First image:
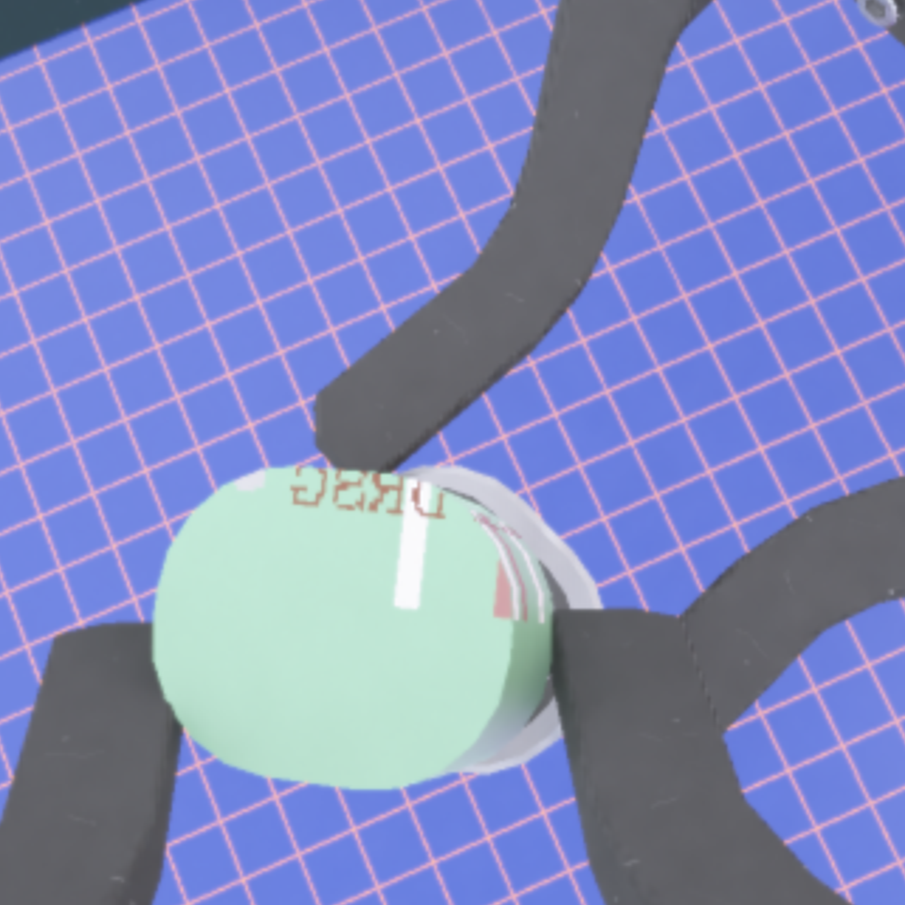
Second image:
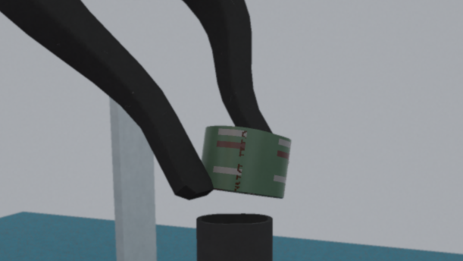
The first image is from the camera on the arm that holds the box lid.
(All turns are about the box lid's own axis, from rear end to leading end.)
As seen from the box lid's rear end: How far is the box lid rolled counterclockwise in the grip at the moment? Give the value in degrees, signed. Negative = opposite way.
-8
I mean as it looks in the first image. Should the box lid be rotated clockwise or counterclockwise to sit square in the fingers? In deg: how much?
counterclockwise, 8 deg
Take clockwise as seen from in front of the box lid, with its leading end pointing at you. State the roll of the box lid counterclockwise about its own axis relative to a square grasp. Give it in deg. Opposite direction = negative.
8
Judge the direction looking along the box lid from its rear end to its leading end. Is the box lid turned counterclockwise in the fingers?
no
